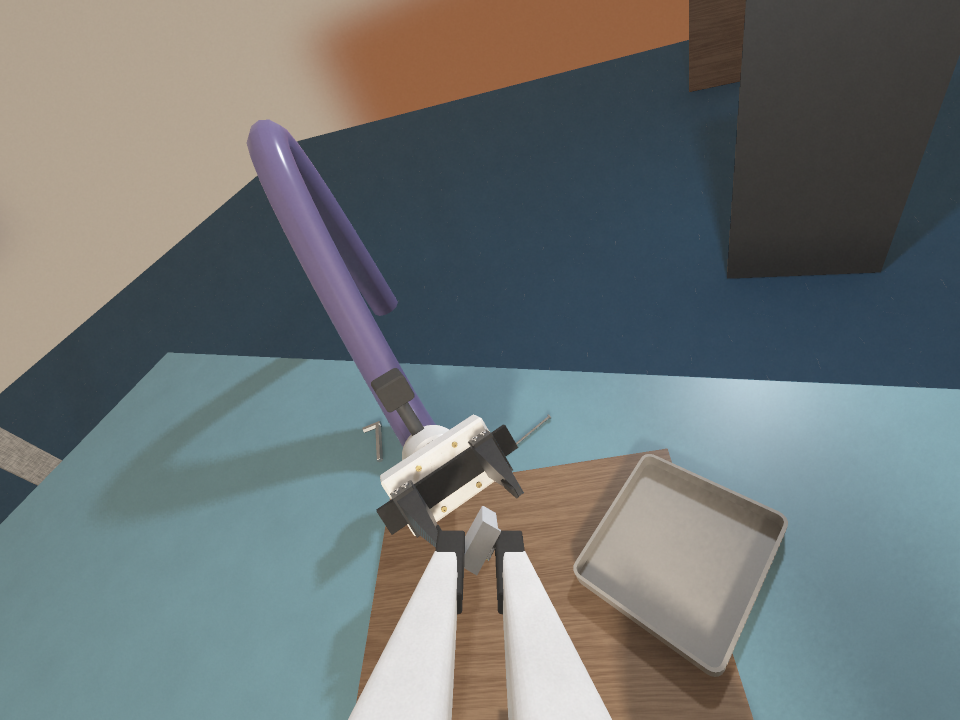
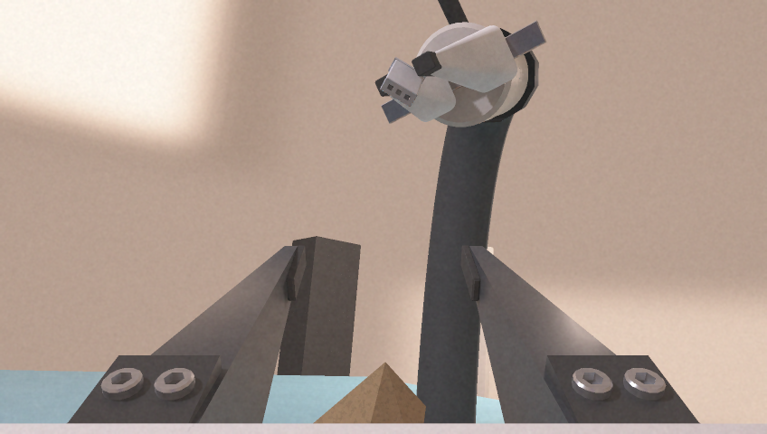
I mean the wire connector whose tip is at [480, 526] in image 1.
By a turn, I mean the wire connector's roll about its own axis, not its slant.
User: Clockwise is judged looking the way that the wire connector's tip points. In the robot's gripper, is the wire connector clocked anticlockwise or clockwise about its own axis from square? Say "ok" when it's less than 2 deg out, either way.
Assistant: Clockwise
